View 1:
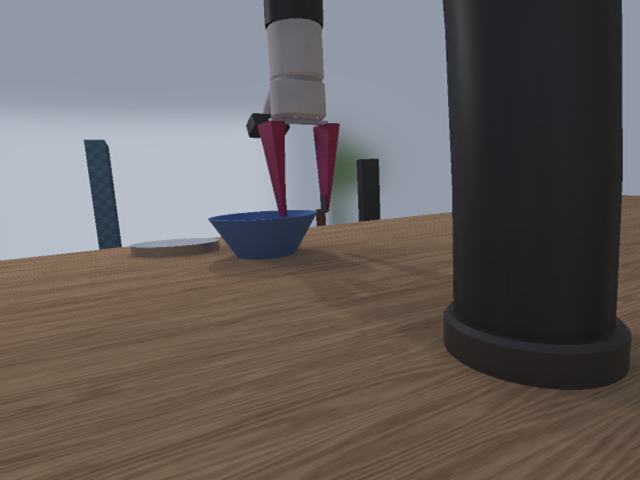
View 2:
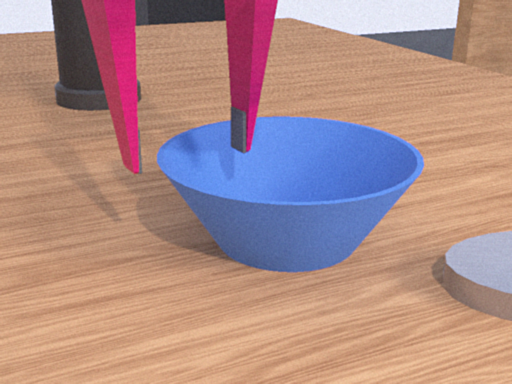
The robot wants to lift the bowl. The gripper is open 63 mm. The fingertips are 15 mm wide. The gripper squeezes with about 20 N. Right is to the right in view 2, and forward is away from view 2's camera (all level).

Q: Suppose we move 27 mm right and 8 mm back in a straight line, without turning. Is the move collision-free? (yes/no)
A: no
